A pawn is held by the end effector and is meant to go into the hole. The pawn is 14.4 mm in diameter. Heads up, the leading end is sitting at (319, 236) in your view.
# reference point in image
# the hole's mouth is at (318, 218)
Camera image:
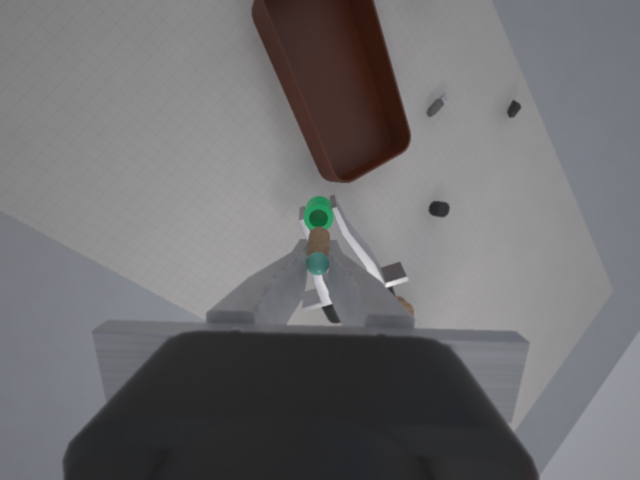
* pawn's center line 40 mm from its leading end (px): (317, 266)
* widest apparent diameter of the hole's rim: 19 px
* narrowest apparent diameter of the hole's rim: 18 px
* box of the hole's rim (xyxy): [308, 209, 328, 227]
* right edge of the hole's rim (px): (328, 219)
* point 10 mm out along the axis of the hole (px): (318, 223)
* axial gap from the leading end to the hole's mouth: 26 mm
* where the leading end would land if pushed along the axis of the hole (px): (320, 222)
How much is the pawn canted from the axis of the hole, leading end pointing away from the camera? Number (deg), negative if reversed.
0
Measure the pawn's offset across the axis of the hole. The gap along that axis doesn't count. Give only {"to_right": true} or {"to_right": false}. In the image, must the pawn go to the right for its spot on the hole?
{"to_right": false}
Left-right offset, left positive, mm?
-2 mm
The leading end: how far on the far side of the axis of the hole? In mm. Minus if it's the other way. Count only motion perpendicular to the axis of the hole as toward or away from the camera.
3
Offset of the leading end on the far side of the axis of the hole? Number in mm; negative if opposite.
3
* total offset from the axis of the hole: 3 mm
